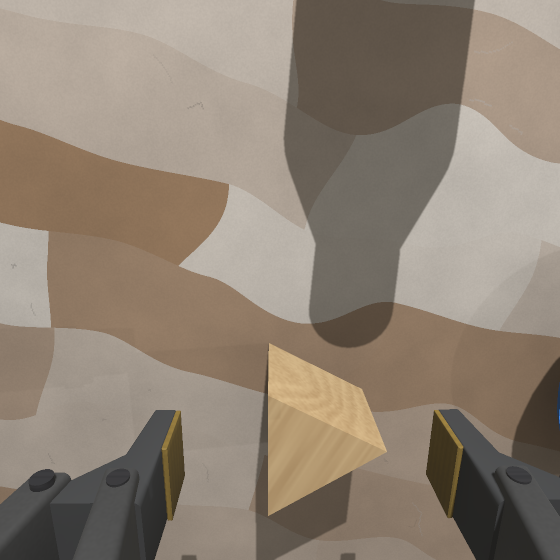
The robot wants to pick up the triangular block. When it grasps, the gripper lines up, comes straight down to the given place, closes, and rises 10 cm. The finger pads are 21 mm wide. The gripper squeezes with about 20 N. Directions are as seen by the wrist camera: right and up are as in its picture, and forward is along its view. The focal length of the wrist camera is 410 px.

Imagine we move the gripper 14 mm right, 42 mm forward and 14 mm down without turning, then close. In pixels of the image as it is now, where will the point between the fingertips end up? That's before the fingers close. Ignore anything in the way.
[337, 435]

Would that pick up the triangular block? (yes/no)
yes

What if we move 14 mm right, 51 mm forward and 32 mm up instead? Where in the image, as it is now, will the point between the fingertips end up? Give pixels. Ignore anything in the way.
[332, 311]

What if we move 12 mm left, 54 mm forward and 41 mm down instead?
[267, 491]
